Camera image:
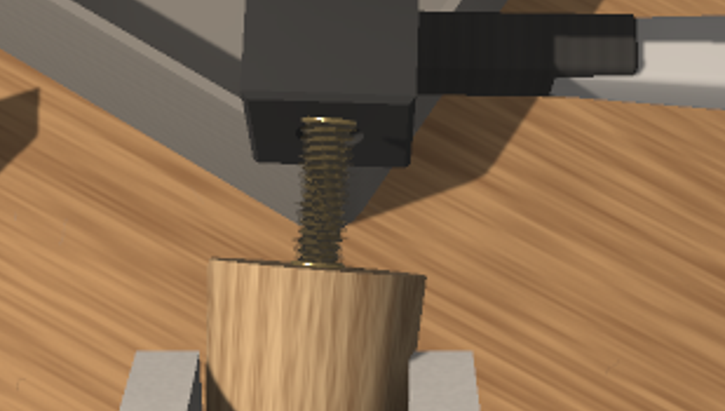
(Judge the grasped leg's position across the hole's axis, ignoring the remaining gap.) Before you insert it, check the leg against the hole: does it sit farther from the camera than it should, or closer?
Closer

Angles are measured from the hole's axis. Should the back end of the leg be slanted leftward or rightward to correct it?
It should be slanted rightward.

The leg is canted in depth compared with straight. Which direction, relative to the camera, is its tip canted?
Toward the camera

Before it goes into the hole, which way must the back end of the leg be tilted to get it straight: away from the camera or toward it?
The back end must be tilted 18.2° toward the camera.

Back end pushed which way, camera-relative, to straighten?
Toward the camera.
